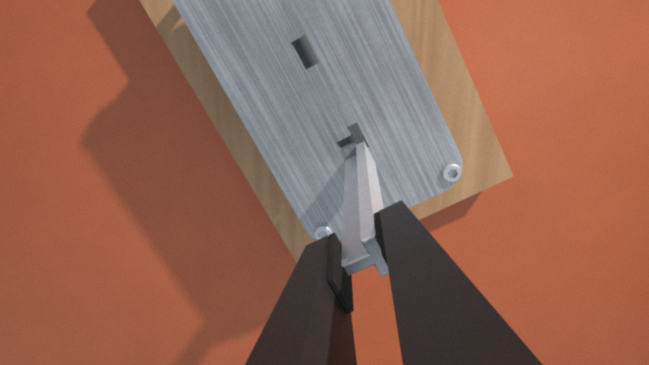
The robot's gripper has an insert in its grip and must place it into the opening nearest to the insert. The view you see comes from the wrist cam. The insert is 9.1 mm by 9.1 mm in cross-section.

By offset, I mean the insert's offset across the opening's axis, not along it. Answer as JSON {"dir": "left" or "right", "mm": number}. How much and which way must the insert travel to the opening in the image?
{"dir": "left", "mm": 3}
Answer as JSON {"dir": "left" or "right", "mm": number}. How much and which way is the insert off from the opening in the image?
{"dir": "right", "mm": 3}
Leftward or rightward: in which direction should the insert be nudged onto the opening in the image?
Leftward
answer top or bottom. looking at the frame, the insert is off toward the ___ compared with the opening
bottom
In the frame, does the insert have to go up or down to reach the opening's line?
It has to go up in the frame.
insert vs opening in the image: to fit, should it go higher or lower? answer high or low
high
